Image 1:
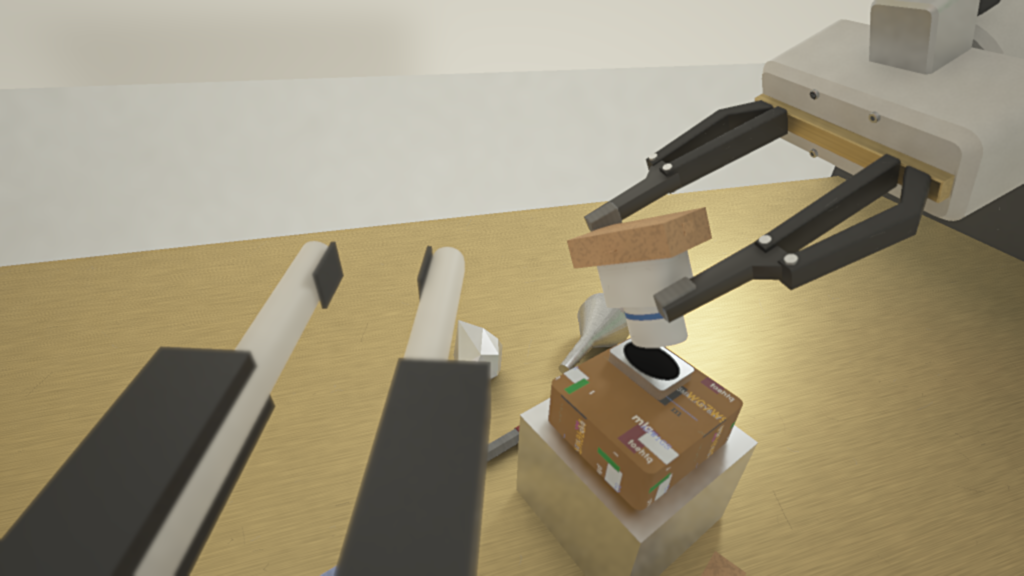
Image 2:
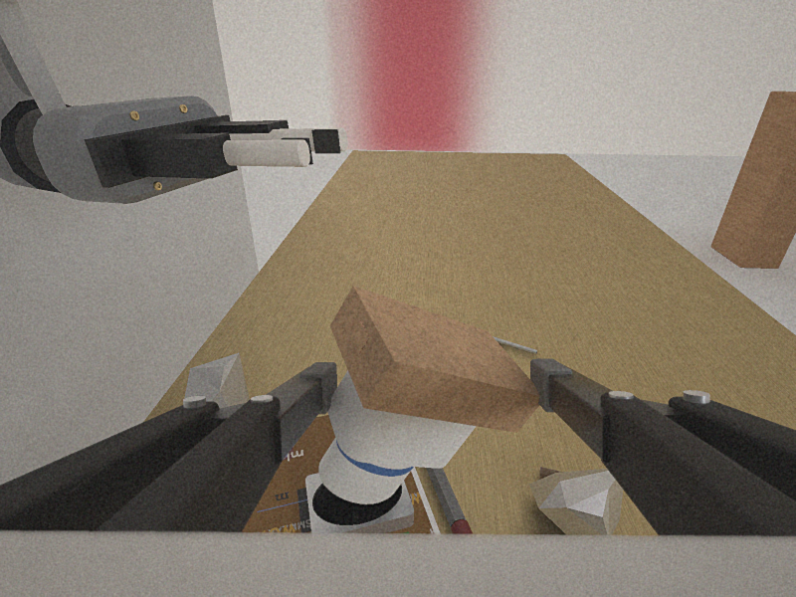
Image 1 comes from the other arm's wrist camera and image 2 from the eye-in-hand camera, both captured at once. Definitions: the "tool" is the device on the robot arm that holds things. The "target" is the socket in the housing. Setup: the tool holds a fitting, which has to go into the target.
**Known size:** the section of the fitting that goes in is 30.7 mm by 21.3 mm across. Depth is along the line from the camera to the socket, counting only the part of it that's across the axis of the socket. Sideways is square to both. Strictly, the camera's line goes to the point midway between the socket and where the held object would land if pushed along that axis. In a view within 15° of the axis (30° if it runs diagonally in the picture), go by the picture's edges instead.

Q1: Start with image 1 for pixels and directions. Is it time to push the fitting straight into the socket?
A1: Not yet. Swing the fitting's tail end 25.1° to the right and 18.2° toward the viewer, pivoting on its lower end. Roll it 6.1° clockwise, as seen from its tail end. Move the fitting 1.6 mm to the left and 2.2 mm toward the viewer. Then guide it straight in.
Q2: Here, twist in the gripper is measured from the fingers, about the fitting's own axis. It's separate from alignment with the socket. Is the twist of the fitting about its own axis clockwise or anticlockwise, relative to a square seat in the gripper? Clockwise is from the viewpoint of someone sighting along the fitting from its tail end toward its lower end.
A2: anticlockwise
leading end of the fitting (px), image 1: [659, 340]
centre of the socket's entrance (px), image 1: [651, 359]
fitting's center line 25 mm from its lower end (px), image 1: [648, 292]
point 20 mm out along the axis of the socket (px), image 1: [658, 329]
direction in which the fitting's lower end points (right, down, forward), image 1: [0.26, 0.95, 0.15]
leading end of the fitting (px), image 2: [357, 477]
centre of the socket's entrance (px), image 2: [357, 494]
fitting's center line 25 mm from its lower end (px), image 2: [393, 425]
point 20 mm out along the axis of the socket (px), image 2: [355, 455]
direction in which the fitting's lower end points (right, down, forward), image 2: [-0.50, 0.81, 0.32]
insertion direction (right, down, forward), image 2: [0.00, 0.87, 0.50]
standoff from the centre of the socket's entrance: 12.1 mm
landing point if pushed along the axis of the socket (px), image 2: [358, 500]
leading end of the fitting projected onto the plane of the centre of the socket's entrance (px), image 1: [654, 357]
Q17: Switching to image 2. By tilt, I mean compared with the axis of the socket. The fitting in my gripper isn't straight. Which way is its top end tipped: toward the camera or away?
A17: Away from the camera.
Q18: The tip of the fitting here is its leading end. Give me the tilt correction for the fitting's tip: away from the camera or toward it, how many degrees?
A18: Away from the camera, 3.5°
